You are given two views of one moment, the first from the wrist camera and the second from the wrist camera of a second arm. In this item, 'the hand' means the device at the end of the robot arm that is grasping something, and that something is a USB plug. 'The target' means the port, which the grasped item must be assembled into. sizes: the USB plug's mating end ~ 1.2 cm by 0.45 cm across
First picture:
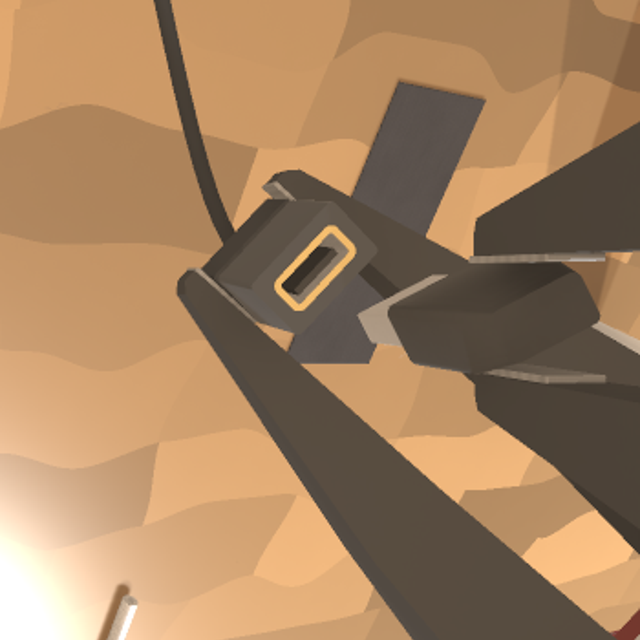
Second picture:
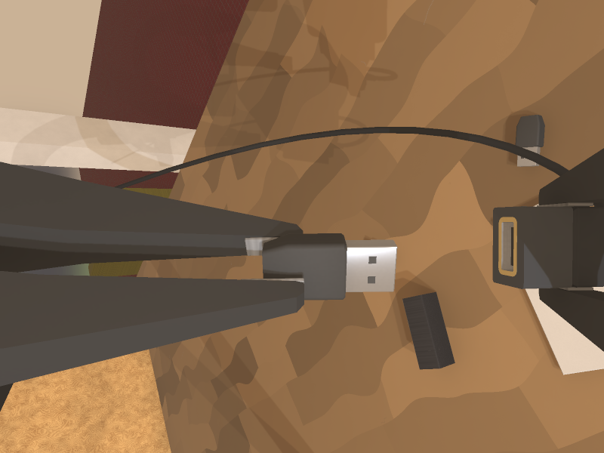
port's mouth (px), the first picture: (315, 268)
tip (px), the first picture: (402, 308)
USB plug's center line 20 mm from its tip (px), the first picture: (484, 313)
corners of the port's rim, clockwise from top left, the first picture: (331, 231), (349, 251), (299, 305), (280, 285)
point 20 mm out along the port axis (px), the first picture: (385, 280)
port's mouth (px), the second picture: (507, 246)
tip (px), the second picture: (394, 265)
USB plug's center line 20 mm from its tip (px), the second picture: (311, 266)
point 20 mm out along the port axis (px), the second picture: (433, 247)
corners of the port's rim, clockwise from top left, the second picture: (501, 221), (513, 221), (513, 271), (501, 269)
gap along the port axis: 30 mm
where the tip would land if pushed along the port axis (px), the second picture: (506, 263)
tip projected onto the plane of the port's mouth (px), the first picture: (294, 285)
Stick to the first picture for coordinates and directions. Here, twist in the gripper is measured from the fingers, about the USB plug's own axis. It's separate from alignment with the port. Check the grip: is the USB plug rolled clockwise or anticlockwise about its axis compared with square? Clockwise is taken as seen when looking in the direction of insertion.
anticlockwise
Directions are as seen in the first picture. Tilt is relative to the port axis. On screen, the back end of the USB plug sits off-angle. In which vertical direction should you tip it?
Down
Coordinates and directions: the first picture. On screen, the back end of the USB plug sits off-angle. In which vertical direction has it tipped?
Up
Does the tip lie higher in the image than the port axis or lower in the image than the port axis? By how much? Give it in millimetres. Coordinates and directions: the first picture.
3 mm lower
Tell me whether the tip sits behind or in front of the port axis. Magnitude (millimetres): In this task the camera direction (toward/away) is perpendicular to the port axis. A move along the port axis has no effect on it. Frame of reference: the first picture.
3 mm in front
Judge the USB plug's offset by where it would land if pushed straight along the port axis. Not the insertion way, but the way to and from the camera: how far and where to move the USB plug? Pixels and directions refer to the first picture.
3 mm farther from the camera
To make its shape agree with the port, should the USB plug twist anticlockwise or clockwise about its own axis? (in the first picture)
anticlockwise
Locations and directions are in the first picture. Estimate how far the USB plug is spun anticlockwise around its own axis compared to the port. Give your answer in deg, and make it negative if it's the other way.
-19.4
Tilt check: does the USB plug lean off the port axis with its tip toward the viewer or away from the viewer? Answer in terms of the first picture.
away
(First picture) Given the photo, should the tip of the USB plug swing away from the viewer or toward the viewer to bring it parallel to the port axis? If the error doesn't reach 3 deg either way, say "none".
toward
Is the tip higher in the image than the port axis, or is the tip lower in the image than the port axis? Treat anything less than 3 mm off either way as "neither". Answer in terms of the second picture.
lower
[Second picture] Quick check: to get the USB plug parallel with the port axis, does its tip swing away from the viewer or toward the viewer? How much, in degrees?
8.8 deg away
